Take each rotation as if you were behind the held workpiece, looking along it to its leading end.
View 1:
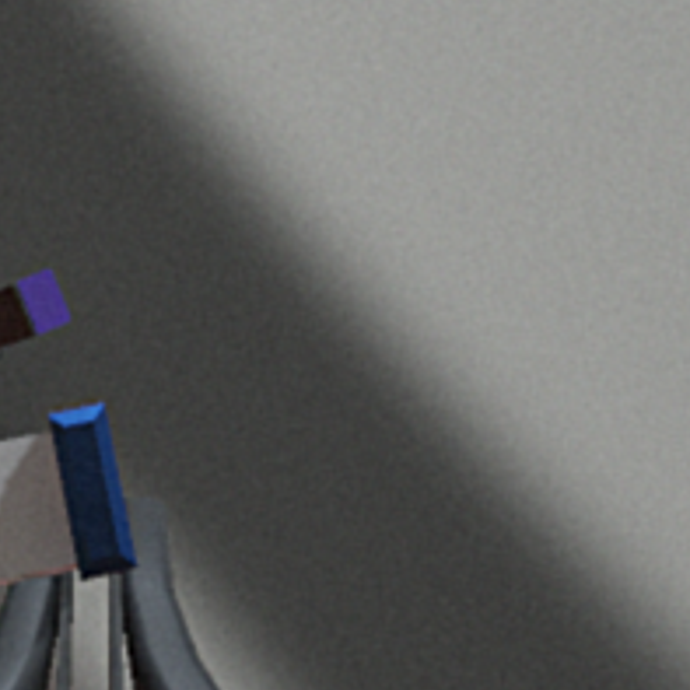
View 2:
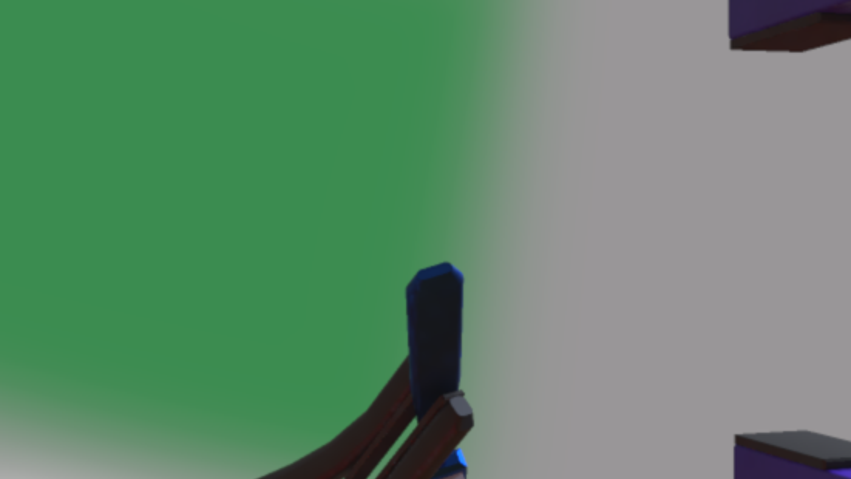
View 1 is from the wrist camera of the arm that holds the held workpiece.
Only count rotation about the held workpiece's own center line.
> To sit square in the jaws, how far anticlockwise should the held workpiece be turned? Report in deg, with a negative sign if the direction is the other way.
-11.9

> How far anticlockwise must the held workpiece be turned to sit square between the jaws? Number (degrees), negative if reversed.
-11.9
